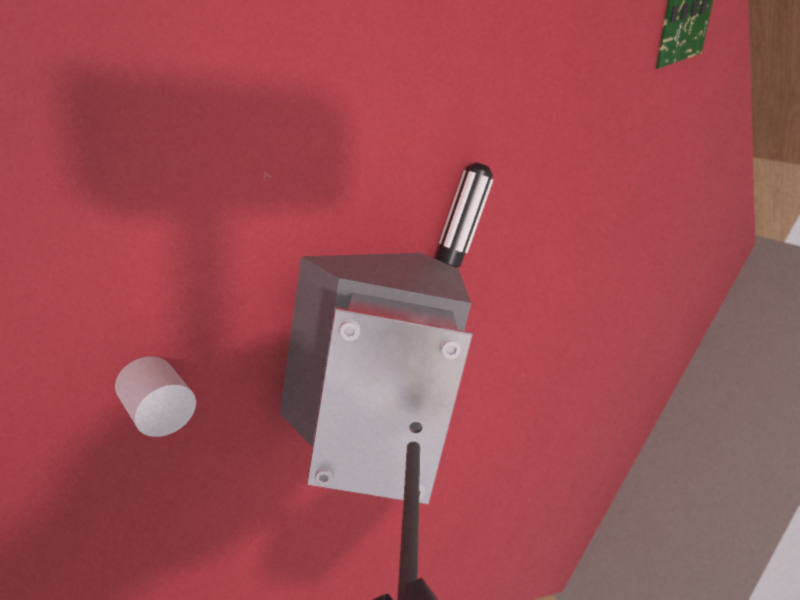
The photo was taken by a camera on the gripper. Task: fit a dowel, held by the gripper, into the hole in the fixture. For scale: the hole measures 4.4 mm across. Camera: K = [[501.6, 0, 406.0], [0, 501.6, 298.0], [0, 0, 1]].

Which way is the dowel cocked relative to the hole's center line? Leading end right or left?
Right

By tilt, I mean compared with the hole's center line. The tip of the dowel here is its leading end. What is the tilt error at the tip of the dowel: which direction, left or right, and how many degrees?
Right, 2.2°

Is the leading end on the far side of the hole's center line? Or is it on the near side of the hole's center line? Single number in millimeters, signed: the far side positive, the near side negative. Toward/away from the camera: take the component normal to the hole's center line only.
-2

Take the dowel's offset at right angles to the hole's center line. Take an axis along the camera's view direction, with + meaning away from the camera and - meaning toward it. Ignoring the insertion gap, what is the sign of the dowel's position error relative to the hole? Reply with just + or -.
-

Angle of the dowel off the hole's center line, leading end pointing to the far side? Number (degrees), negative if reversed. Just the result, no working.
-1.3

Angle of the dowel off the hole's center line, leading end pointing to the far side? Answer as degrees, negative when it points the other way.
-1.3
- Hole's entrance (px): x=415, y=427
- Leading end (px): x=413, y=446
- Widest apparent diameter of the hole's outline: 13 px
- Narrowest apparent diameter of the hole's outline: 12 px
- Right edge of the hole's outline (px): x=422, y=427
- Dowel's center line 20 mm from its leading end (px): x=411, y=493
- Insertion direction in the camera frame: [0.00, -0.32, 0.95]
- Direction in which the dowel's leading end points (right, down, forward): [0.04, -0.34, 0.94]
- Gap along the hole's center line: 12 mm
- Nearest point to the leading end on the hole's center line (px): x=416, y=450
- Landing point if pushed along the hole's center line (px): x=413, y=423
